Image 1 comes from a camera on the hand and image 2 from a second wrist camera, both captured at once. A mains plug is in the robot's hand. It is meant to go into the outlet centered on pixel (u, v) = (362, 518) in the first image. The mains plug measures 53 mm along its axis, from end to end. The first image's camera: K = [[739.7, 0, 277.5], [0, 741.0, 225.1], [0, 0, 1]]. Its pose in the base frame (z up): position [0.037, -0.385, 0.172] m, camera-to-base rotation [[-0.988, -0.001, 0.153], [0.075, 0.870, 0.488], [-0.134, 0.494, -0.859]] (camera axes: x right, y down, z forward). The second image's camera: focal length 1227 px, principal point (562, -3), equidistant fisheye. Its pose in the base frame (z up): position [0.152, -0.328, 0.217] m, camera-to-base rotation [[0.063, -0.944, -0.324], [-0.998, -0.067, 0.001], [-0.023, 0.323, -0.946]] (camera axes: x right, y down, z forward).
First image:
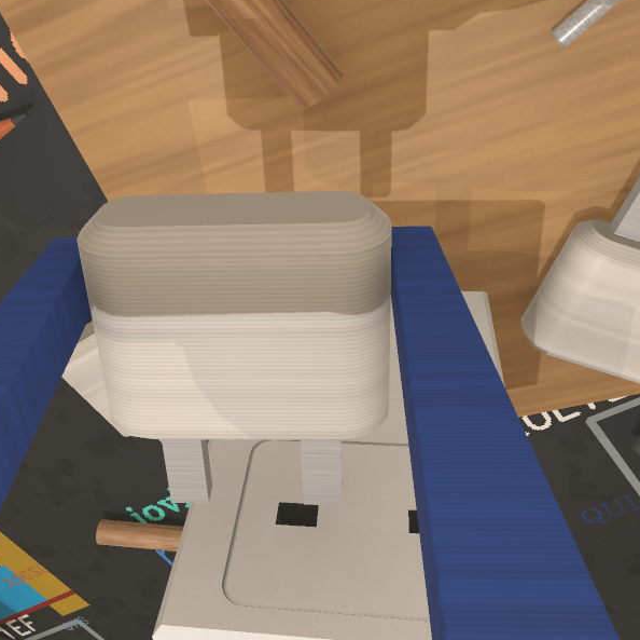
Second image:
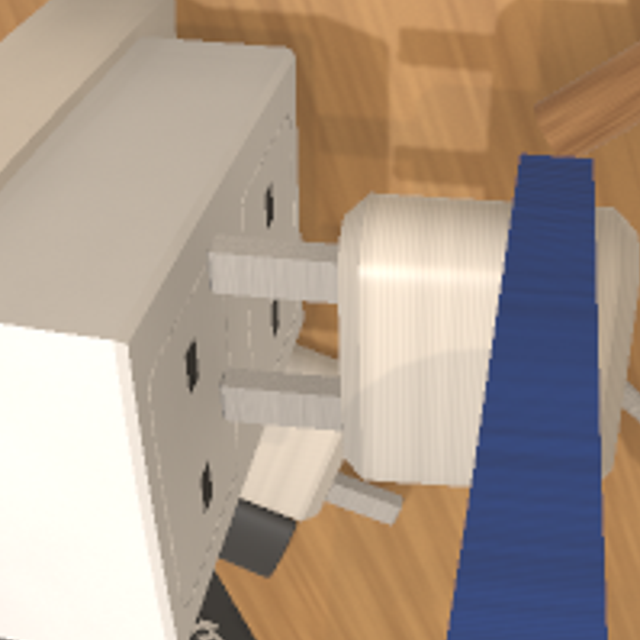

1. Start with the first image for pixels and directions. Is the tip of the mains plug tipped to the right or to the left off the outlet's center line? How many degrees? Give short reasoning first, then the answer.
Tip at (257, 496)
50 mm back along its center line: (233, 229)
If it were straight, that would be at (224, 239)
The difference has a component of 8.8 px to the right
At about 7.34 px/mm, that's 8.8 / 7.34 = 1.2 mm
Its back end leans asin(1.2 / 50) = 1° that way, so its tip points to the left
=> 1 degree left
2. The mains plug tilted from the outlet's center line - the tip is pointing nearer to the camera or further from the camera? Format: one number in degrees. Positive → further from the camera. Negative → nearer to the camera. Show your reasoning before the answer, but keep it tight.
Tip at (257, 496)
50 mm back along its center line: (233, 229)
If it were straight, that would be at (224, 239)
The difference has a component of 9.9 px further from the camera
At about 3.67 px/mm, that's 9.9 / 3.67 = 2.7 mm
Its back end leans asin(2.7 / 50) = 3° that way, so its tip points nearer to the camera
=> -3
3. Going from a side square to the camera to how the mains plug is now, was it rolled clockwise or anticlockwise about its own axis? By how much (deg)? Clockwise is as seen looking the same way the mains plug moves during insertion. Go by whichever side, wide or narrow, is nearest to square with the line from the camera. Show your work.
Across its tip, its midline runs from (174, 495) to (342, 497)
Square to the camera, that would run from (172, 506) to (340, 487)
So it's rolled about 9° clockwise
=> 9 degrees clockwise
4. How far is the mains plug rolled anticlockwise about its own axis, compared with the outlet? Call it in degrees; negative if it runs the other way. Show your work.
Across its tip, its midline runs from (174, 495) to (342, 497)
Matched to the outlet, that would run from (175, 491) to (341, 502)
So it's rolled about 4° anticlockwise
=> 4
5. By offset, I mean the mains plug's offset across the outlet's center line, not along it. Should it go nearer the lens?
Yes
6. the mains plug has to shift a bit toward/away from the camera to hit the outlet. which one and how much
toward, 2.6 mm
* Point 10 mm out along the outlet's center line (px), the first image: (361, 476)
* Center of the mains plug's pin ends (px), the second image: (216, 331)
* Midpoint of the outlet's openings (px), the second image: (199, 429)
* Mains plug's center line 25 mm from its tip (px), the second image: (405, 346)
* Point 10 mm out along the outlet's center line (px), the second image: (268, 438)
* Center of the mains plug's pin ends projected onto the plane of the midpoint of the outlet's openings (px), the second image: (187, 327)
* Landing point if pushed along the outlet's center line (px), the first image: (259, 513)
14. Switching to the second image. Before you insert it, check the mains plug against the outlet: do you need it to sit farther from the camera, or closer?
Farther
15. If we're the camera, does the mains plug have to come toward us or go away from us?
away from us
